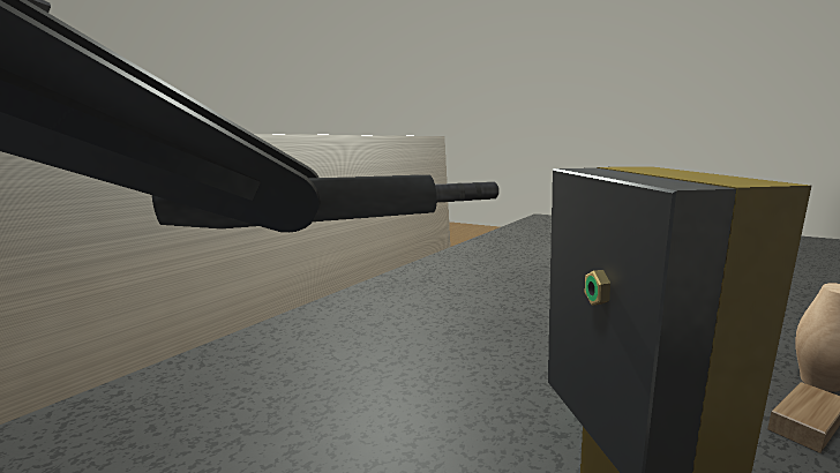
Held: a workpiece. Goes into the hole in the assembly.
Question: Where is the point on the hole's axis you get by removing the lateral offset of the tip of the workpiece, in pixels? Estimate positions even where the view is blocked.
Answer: (489, 301)
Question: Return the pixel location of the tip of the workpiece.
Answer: (496, 190)
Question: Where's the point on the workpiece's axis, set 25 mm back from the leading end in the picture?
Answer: (370, 197)
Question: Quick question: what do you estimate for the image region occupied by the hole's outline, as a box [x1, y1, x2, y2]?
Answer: [588, 281, 595, 295]
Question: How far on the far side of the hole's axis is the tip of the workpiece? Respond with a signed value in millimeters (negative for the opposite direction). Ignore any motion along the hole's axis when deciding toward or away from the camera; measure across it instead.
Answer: -14.8
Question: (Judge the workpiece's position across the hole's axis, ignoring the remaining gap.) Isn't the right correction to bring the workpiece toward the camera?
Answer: No
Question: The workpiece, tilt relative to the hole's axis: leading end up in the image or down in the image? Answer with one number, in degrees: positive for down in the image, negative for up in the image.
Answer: -3
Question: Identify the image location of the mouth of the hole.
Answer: (591, 288)
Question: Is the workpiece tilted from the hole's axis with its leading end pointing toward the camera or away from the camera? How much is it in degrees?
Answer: away, 9°
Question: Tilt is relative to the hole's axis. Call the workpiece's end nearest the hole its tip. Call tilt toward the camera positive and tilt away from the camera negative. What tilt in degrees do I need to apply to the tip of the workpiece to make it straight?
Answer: +9°
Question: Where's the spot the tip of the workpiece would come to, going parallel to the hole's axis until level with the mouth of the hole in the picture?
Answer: (614, 187)
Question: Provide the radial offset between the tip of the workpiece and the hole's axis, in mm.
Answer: 28.6 mm
